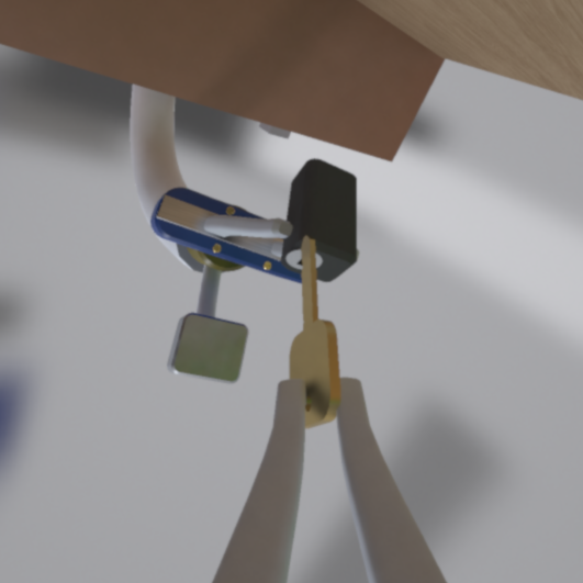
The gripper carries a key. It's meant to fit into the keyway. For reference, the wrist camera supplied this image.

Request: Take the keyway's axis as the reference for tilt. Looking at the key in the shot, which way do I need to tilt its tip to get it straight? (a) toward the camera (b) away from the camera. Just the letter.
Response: b

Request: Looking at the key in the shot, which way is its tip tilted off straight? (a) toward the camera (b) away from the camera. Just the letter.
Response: a

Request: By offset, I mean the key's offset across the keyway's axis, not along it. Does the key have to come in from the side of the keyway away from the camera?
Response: No

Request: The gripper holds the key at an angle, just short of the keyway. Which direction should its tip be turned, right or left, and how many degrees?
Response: Right, 6.1 degrees

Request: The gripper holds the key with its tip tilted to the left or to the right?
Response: The tip is tilted to the left.

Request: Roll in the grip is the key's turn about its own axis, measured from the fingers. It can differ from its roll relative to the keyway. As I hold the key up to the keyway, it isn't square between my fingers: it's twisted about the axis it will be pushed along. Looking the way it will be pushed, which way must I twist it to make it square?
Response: Counterclockwise

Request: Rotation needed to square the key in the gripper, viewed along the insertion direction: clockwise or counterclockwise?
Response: Counterclockwise
